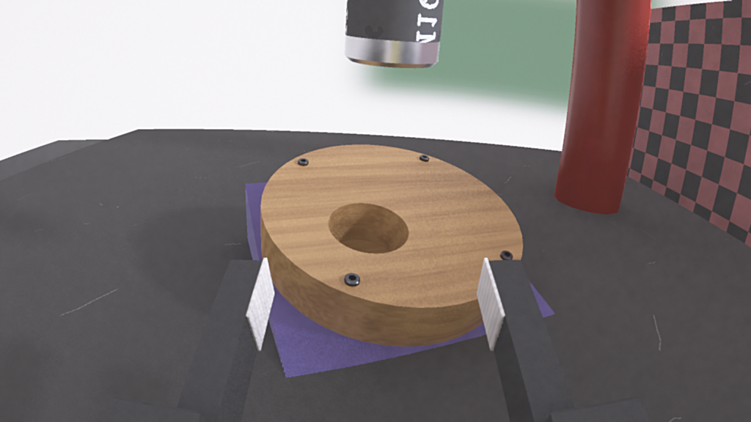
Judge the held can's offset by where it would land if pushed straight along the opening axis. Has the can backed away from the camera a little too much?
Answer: Yes

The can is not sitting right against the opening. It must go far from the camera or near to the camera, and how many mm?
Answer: Near to the camera, by 4 mm.

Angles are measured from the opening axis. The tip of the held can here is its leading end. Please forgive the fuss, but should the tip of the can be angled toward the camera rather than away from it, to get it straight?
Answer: No

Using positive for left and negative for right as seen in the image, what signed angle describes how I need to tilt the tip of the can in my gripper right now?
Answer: 6°

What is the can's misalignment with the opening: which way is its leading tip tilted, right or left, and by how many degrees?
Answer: Right, 6 degrees

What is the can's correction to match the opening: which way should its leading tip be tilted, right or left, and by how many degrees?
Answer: Left, 6 degrees

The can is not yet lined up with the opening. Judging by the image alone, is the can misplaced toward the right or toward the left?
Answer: Toward the left

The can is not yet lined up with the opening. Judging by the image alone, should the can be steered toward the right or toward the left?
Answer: Toward the right
